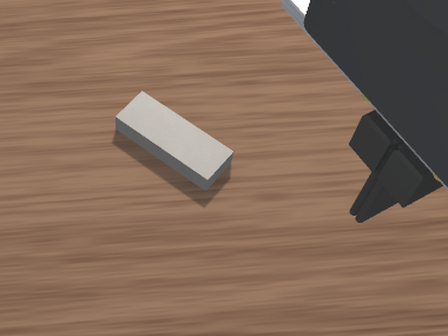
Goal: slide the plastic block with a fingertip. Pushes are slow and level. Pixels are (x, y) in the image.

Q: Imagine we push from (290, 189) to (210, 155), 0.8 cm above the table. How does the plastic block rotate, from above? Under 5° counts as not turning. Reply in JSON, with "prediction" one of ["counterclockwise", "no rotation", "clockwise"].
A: {"prediction": "no rotation"}
